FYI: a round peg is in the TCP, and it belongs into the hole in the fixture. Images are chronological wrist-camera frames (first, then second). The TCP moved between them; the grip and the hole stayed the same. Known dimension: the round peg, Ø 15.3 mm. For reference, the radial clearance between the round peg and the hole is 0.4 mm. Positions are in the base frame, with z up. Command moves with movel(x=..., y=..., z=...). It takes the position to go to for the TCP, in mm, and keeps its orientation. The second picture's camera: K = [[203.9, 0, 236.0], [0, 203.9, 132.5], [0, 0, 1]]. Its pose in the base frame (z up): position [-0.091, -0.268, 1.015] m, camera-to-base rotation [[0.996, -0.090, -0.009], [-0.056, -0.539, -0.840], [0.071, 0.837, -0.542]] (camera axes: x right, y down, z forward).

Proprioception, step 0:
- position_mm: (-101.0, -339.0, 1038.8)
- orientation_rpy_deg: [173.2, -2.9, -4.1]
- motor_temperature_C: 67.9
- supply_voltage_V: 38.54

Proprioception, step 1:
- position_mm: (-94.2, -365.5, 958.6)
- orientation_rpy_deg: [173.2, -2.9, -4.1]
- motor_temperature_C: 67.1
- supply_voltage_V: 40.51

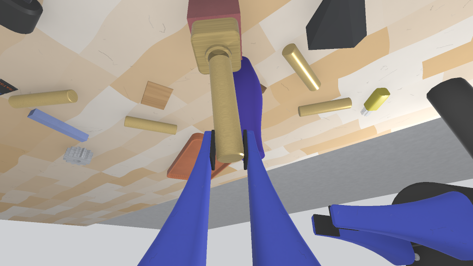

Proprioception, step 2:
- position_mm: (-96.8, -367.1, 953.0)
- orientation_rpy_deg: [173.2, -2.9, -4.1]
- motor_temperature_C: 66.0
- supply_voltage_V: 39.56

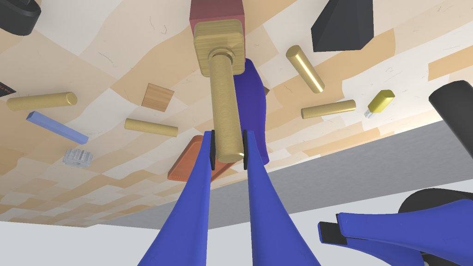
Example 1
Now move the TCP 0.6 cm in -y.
movel(x=-96.8, y=-373.1, z=953.0)
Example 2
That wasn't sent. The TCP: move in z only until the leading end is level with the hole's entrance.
movel(x=-96.8, y=-367.1, z=944.8)
